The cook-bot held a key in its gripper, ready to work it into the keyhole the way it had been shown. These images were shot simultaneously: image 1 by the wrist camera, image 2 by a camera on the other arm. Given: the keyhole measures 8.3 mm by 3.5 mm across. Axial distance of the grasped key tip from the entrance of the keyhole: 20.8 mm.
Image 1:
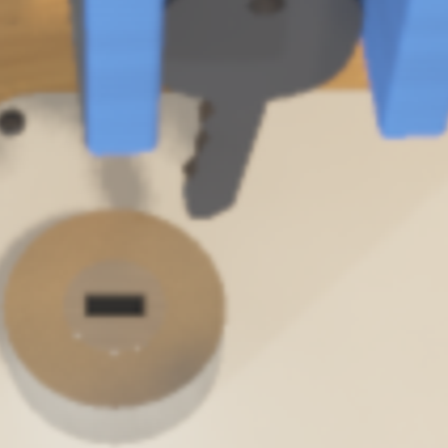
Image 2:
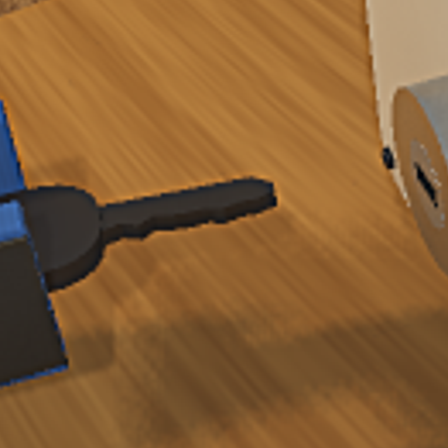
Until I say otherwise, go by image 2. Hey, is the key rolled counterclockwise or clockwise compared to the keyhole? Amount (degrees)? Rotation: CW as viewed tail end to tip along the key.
Counterclockwise, 3.2°
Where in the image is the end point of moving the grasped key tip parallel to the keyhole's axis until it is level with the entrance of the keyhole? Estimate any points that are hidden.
(403, 157)
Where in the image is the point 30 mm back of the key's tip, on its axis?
(80, 231)
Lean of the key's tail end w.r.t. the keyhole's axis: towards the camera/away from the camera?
Away
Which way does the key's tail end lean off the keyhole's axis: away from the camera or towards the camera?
Away
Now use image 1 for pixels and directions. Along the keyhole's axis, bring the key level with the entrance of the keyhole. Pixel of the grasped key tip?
(192, 291)
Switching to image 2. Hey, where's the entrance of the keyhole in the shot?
(426, 184)
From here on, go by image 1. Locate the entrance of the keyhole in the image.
(114, 305)
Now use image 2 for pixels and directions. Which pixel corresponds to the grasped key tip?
(275, 193)
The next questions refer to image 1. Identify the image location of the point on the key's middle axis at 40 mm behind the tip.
(256, 16)
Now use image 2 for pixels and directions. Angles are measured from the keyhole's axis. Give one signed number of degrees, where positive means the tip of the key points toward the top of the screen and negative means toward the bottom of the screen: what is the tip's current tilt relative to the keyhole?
-4.1
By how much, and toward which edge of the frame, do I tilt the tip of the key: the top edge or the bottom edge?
4.1° toward the top edge
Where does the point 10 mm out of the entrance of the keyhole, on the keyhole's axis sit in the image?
(362, 202)
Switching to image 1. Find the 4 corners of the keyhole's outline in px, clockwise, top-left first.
(83, 293), (146, 293), (146, 316), (83, 317)
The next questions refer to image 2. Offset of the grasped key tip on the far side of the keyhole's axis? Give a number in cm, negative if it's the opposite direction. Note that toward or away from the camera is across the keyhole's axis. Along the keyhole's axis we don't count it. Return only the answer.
0.9
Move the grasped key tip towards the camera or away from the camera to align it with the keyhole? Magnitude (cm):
Towards, 0.9 cm
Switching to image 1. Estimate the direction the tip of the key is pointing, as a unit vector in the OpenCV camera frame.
[-0.13, 0.61, 0.79]
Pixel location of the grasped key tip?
(198, 210)
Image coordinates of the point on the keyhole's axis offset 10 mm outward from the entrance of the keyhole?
(115, 267)
